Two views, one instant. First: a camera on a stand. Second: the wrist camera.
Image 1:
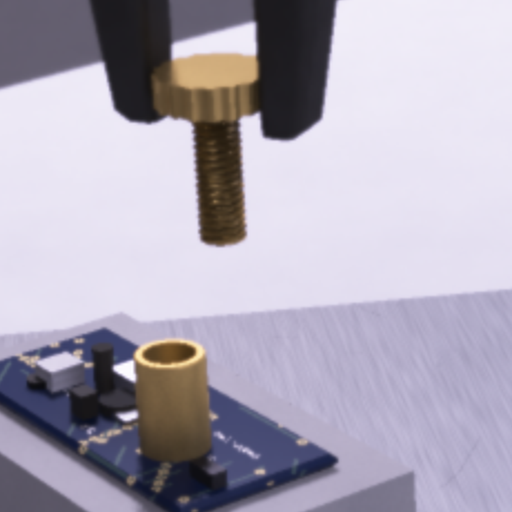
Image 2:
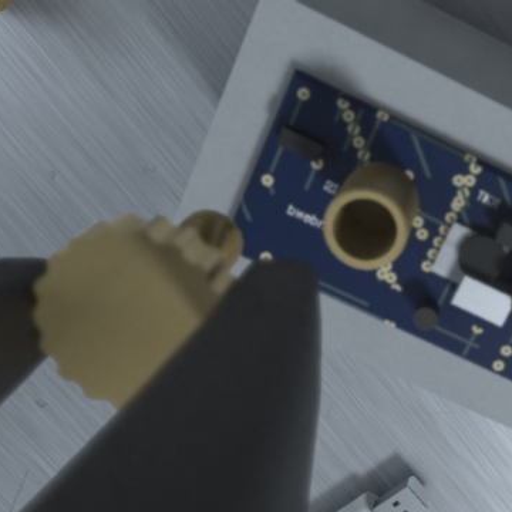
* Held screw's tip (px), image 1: [223, 238]
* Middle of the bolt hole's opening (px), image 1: [169, 353]
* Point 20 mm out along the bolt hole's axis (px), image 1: [161, 240]
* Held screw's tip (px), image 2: [211, 240]
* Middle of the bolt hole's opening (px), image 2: [365, 229]
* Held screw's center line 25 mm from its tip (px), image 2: [141, 312]
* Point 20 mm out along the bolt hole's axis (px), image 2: [342, 273]
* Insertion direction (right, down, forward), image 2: [0.02, -0.37, 0.93]
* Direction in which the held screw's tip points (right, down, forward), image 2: [0.02, -0.37, 0.93]
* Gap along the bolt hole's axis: 2.45 cm
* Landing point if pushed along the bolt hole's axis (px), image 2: [259, 191]
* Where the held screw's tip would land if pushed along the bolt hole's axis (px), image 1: [231, 380]
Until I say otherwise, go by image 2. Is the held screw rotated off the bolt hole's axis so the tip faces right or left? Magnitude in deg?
0.0°
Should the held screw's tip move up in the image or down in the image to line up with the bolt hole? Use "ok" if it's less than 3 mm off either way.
Down
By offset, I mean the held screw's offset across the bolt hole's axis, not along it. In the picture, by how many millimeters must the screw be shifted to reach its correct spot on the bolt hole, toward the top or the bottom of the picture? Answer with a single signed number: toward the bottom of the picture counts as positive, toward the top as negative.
+5.6 mm
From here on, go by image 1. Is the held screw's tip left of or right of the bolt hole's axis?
Right
